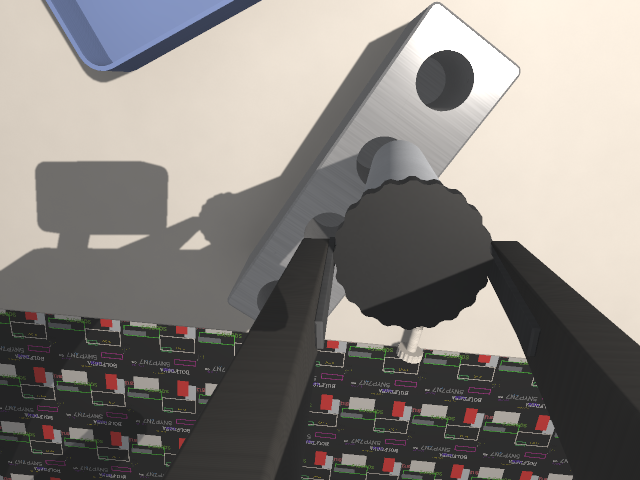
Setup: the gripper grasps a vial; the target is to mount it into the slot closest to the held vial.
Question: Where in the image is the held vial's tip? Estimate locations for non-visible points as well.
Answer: (398, 167)
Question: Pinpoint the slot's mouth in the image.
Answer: (383, 164)
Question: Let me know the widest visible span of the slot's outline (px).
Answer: 55
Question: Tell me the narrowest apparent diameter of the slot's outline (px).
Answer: 53
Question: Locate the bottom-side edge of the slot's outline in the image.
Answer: (382, 190)
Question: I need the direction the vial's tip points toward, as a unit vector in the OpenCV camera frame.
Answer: [0.14, -0.30, 0.94]
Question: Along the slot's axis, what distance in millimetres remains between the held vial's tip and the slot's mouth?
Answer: Unclear from nearly end-on: roughly 0 to 20 mm. A side view would help.
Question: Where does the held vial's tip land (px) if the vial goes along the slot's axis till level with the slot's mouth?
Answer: (397, 165)
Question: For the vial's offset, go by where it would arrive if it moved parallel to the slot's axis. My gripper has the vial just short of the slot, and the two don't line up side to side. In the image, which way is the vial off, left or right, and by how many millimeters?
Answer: Right, 7.3 mm
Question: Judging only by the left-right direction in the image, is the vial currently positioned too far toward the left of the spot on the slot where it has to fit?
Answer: No
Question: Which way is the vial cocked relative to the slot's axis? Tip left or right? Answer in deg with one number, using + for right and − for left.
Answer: 6
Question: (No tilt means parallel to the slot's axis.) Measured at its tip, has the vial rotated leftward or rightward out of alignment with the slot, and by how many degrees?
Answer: Rightward, 6°
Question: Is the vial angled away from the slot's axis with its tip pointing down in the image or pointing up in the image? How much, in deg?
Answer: 2° down
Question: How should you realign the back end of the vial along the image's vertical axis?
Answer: Tilt it down
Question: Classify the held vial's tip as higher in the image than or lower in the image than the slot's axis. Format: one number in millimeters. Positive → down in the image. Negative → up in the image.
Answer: 0.8
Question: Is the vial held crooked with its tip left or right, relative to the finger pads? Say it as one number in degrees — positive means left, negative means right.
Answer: -3
